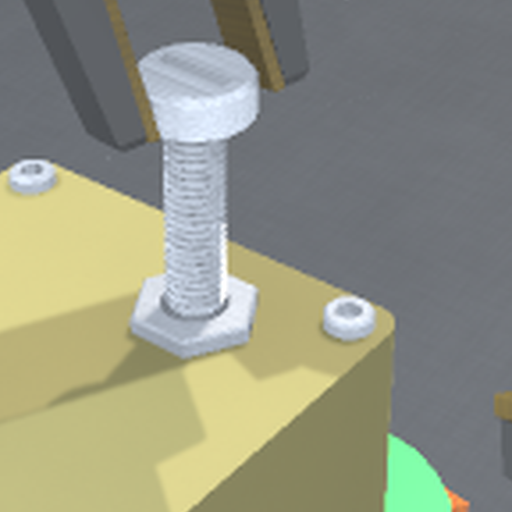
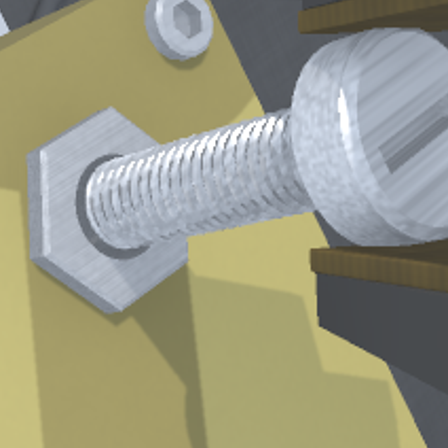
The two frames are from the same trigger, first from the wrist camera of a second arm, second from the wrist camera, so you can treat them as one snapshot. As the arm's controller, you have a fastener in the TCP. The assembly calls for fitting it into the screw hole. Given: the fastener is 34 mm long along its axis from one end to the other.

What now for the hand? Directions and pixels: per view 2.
It's lined up and straight, so guide it straight in.
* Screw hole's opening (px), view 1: x=195, y=301
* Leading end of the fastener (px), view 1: x=195, y=298
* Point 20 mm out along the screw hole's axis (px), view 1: x=191, y=170
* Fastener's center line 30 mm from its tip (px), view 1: x=194, y=100
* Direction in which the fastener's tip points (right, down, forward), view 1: [-0.03, 0.86, 0.51]
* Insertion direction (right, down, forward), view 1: [-0.01, 0.87, 0.48]
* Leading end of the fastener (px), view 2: x=119, y=204
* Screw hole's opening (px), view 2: x=119, y=206
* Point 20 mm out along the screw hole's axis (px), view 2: x=274, y=168
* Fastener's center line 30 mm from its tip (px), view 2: x=380, y=139
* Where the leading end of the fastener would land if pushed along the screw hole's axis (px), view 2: x=117, y=205
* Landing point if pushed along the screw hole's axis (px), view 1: x=195, y=300

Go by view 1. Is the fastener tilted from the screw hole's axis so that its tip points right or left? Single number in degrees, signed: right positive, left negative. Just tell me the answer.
-1.1

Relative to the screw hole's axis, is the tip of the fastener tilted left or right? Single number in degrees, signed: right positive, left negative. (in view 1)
-1.1
